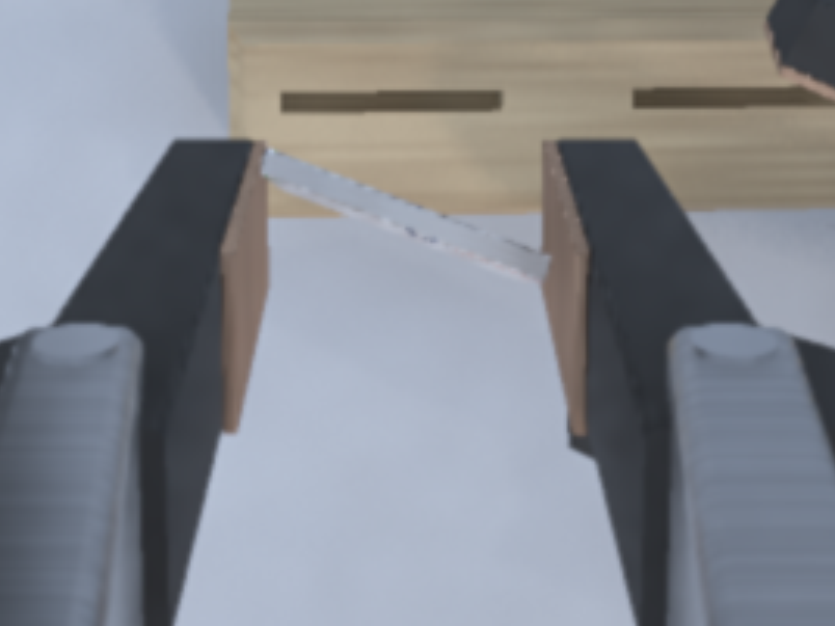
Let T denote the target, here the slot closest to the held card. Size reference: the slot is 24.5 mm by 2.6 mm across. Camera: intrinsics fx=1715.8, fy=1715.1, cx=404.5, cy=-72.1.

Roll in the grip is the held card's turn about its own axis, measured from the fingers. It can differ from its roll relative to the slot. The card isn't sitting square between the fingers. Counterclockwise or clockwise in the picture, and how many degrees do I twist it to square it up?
Counterclockwise, 21°
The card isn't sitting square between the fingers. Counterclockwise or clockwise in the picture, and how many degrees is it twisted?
Clockwise, 21°
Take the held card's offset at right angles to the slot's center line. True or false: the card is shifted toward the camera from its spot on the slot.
False
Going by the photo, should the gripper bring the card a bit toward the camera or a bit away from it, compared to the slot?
A bit toward the camera, 2 mm.
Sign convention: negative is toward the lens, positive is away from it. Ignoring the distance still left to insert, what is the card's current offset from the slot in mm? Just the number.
2
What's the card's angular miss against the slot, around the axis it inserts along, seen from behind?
21 degrees clockwise
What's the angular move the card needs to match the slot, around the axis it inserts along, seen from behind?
21 degrees counterclockwise
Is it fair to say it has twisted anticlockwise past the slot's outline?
No
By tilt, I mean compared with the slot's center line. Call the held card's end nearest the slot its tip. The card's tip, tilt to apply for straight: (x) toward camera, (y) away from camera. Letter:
x
